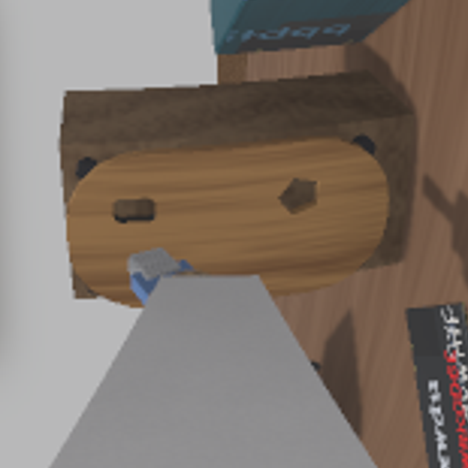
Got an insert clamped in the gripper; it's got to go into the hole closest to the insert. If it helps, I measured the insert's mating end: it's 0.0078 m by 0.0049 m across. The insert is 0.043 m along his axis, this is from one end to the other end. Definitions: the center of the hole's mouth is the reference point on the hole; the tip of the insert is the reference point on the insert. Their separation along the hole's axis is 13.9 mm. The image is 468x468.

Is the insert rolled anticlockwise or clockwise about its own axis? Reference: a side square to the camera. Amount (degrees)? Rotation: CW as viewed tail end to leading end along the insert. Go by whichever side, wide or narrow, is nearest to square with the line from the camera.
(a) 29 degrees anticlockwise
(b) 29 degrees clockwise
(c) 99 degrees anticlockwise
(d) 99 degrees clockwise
b
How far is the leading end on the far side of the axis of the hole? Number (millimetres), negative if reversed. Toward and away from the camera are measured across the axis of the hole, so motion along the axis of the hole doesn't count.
4
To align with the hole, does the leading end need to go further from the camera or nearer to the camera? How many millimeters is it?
nearer, 4 mm
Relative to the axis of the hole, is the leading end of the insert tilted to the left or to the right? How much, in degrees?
Hard to tell from this view: probably between 37 degrees left and 9 degrees left. I'd look again from closer, or from another side.
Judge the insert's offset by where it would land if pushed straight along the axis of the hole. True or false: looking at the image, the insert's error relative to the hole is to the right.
True
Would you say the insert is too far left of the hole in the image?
No
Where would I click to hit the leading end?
(146, 260)
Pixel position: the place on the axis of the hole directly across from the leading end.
(138, 246)
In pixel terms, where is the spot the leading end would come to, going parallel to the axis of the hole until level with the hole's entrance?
(141, 224)
